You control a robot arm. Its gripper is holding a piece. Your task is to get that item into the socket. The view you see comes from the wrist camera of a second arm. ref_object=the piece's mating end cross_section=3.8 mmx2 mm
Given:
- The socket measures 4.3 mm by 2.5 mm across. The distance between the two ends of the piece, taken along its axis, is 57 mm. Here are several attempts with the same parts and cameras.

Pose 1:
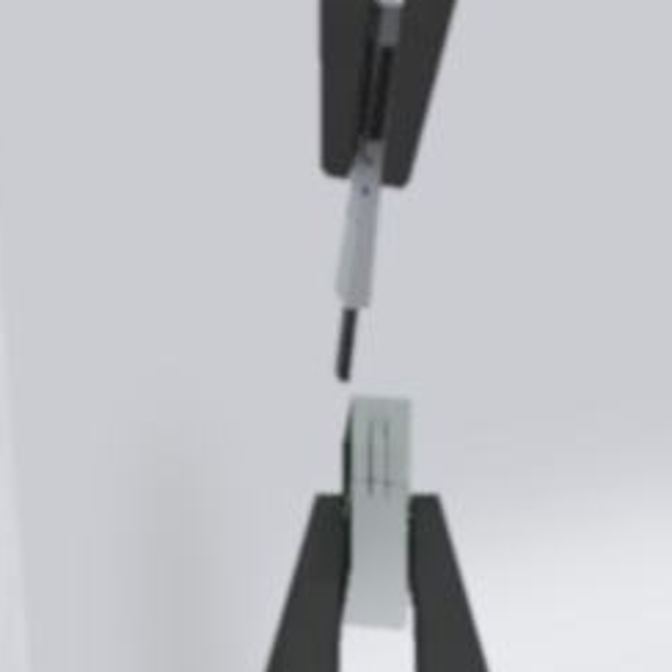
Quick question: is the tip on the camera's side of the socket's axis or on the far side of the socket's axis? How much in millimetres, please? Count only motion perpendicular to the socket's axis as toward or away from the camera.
2.4 mm to the far side
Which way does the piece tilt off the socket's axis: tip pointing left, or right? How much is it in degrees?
7° left
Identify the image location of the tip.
[342, 376]

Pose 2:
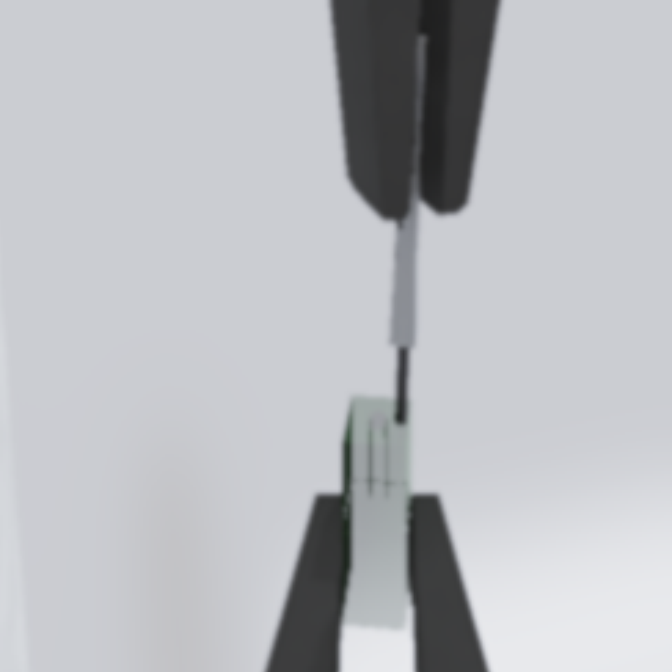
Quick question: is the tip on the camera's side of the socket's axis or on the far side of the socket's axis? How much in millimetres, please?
0.7 mm to the camera's side
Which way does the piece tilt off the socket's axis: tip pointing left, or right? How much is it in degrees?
2° left
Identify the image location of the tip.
[401, 418]

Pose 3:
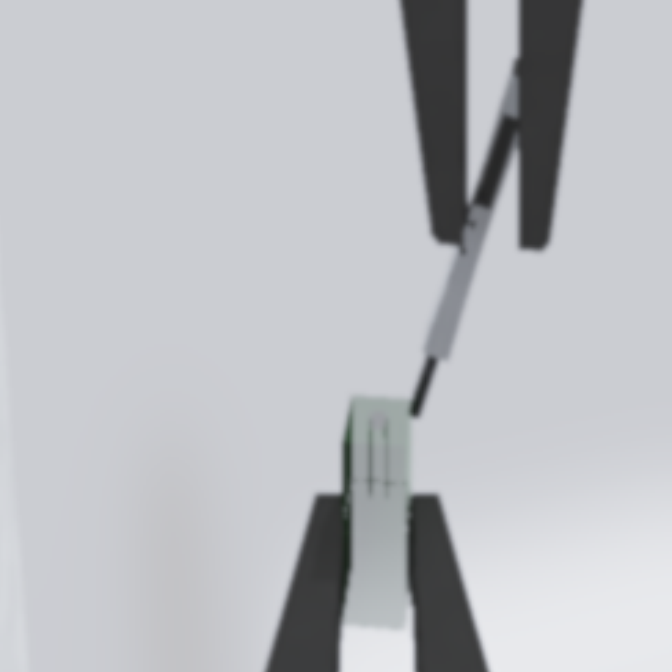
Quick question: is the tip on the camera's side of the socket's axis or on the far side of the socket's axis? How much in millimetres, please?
0.2 mm to the far side
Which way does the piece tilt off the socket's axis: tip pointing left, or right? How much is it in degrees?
16° left
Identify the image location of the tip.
[415, 409]

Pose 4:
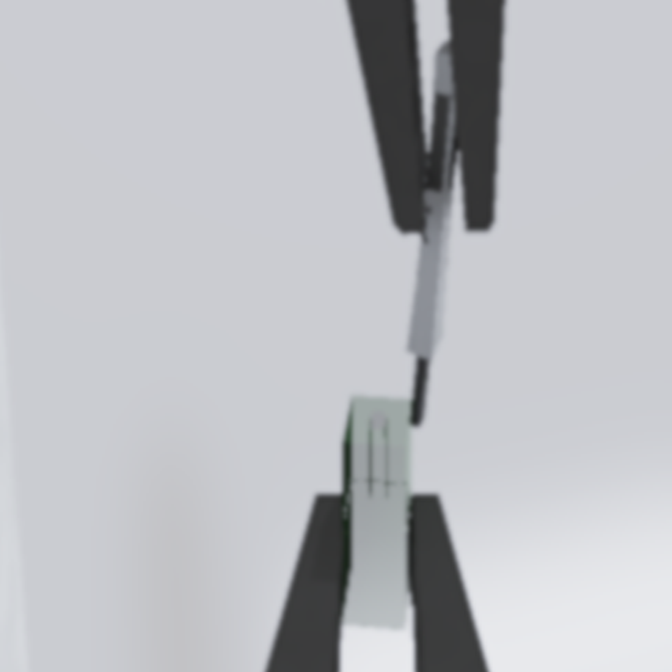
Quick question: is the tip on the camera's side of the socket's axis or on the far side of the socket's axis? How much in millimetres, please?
0.3 mm to the camera's side
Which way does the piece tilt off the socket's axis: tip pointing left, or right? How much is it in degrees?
5° left
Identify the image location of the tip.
[417, 419]

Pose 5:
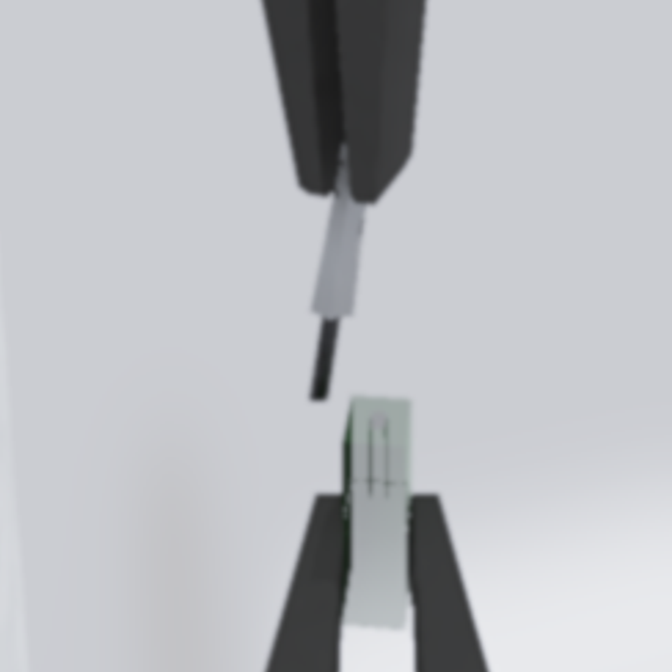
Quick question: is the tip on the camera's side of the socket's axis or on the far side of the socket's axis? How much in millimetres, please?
1.5 mm to the far side
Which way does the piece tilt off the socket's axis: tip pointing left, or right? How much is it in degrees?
10° left
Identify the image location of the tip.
[318, 399]
